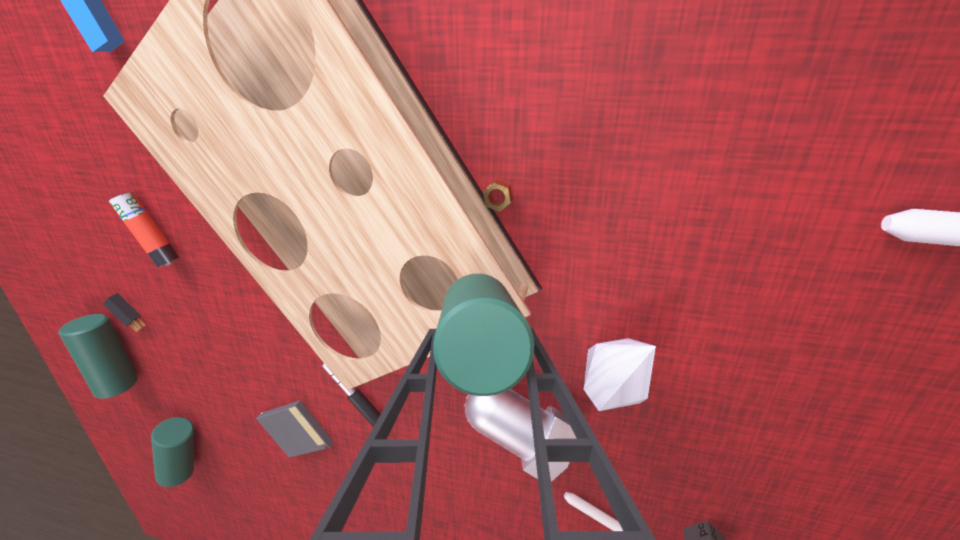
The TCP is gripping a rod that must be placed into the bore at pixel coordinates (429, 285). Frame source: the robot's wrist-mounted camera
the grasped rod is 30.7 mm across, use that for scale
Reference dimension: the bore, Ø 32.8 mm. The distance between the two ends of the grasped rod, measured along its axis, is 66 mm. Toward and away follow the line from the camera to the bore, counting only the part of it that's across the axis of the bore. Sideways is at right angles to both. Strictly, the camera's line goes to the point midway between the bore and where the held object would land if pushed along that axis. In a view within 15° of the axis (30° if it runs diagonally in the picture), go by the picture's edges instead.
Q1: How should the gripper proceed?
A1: Tilt the rod's tail end 4 degrees left and 26 degrees away from the camera, pivoting on its tip. Move the rod 24.9 mm left and 16.4 mm away from the camera. Then slide it straight in.
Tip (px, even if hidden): (477, 306)
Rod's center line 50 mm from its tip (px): (482, 334)
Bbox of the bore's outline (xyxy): [399, 255, 460, 312]
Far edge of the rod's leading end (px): (461, 331)
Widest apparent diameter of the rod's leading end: 61 px
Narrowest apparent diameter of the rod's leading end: 59 px
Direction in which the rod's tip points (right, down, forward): [-0.04, -0.11, 0.99]
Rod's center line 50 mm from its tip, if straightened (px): (439, 377)
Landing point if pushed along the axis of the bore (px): (486, 289)
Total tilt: 27 degrees
